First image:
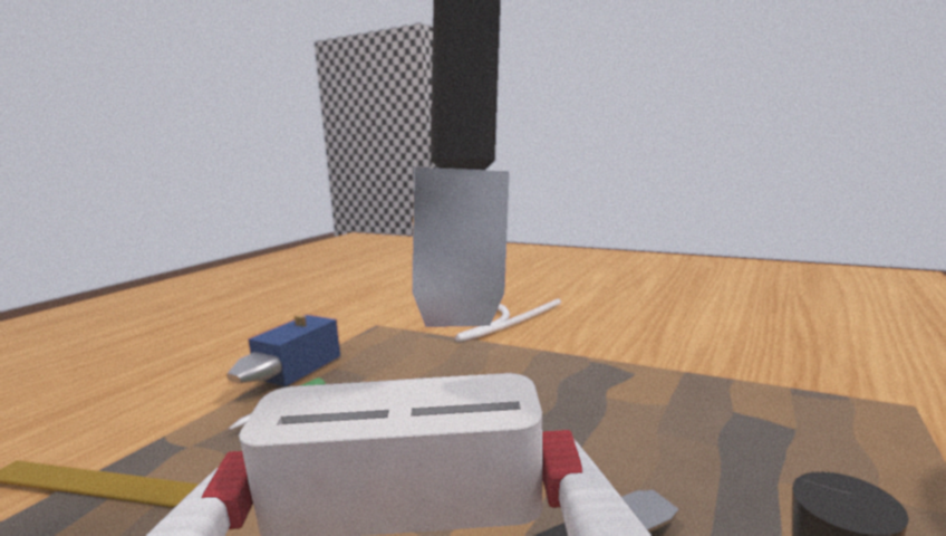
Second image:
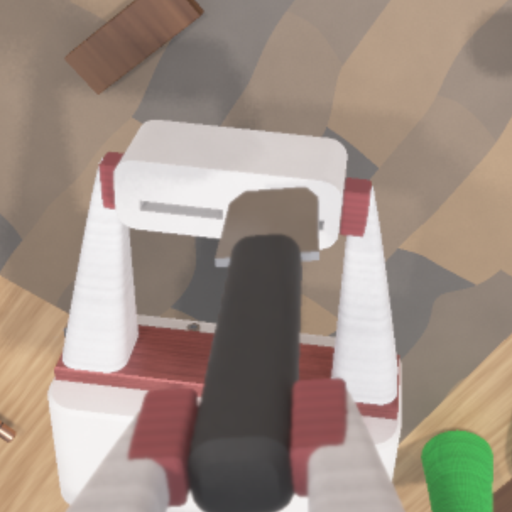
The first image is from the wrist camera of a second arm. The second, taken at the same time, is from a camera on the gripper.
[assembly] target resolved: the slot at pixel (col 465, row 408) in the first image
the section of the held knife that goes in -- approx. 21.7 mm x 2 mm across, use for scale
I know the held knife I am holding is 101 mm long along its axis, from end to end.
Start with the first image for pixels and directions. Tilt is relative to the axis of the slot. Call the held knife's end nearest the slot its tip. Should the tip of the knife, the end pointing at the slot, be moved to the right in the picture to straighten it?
Yes
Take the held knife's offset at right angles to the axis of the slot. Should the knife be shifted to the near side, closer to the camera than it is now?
Yes
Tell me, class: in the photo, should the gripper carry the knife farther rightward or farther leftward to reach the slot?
It should carry it farther rightward.
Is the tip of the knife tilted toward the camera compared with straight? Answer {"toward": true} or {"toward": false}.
{"toward": true}
